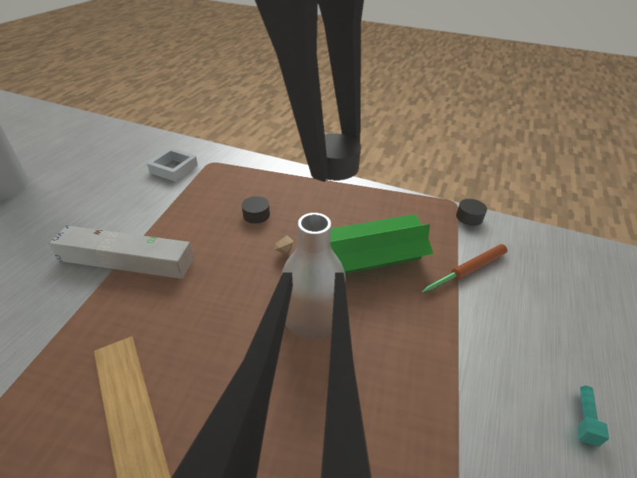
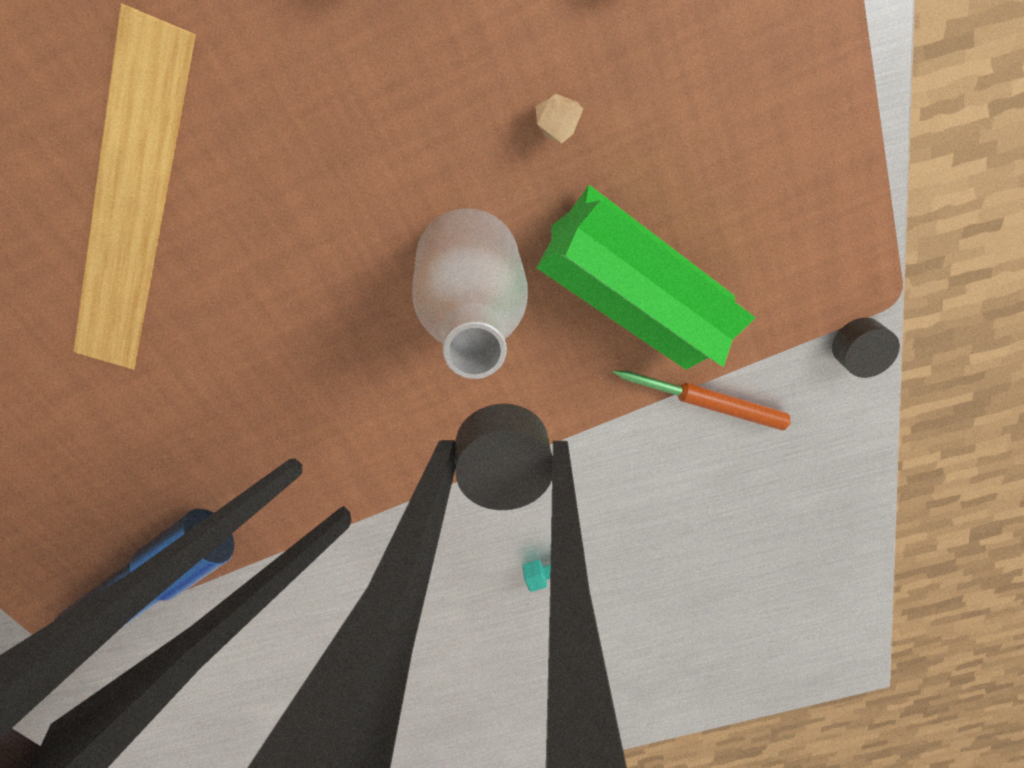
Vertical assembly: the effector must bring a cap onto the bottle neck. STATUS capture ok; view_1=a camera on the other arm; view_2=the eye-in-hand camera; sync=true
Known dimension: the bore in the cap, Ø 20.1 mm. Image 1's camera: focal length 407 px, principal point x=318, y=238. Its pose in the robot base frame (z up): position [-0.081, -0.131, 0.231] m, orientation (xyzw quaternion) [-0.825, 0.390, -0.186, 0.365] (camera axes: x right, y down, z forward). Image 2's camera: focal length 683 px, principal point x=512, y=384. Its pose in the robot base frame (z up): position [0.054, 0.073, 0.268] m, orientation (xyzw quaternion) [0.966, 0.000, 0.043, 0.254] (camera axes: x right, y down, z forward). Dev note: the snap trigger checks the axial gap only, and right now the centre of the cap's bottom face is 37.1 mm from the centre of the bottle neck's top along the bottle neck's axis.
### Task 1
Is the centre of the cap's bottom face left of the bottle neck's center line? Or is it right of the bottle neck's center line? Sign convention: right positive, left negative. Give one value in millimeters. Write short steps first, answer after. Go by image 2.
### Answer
Leading end at x=501, y=442, bottle neck at x=474, y=351
Gap along the axis ≈ 37.1 mm
Pushed straight on, it lands at x=493, y=374
Its miss has a component of 16.1 px right
Scale that way ≈ 3.28 px/mm
Offset = 16.1 / 3.28 = 4.9 mm
So: +4.9
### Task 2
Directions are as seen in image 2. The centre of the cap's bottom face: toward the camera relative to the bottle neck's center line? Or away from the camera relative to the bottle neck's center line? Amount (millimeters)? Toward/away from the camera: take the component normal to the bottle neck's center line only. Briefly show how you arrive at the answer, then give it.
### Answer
Image 2: leading end at x=501, y=442, bottle neck at x=474, y=351
Image 1: leading end at x=335, y=167, bottle neck at x=314, y=222
Let g be the gap along the axis, d the offset away from image 2's camera, and s the offset to the right in image 2
s ≈ 4.9 mm
In image 2 it looks 24.2 mm out along the axis: 0.45 g + 0.89 d - 0.02 s = 24.2
In image 1 it looks 28.3 mm out along the axis: 0.77 g - 0.35 d + 0.53 s = 28.3
Solving: g = 37.2 mm, d = 8.5 mm
So: 8.5 mm away
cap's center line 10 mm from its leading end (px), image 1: x=335, y=150
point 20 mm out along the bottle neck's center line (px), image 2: x=477, y=384
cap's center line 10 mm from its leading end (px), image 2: x=504, y=465
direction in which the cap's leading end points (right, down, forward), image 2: [-0.07, -0.49, 0.87]
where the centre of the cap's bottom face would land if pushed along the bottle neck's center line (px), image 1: x=331, y=223
